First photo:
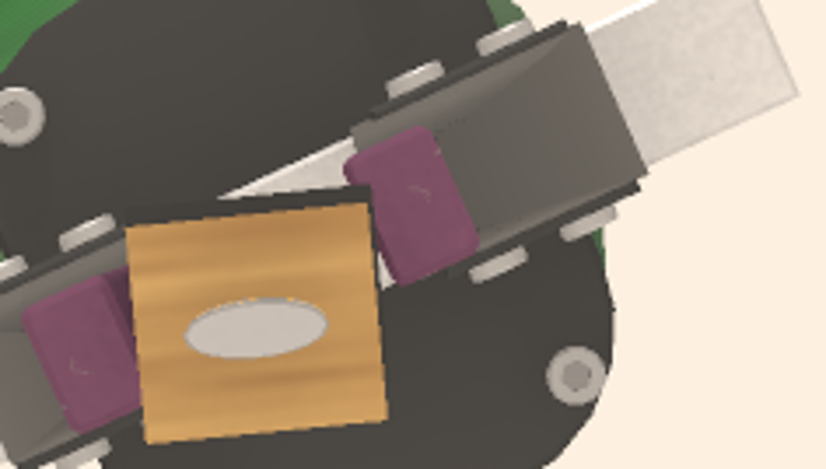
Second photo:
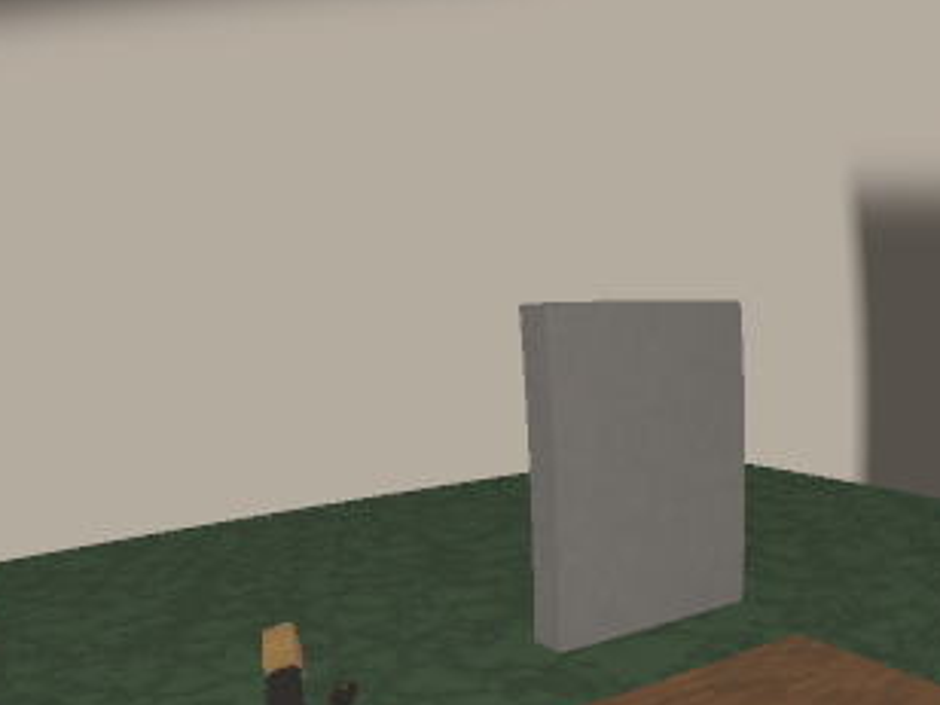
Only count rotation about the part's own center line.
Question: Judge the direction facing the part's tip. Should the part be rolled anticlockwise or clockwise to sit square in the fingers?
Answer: Anticlockwise
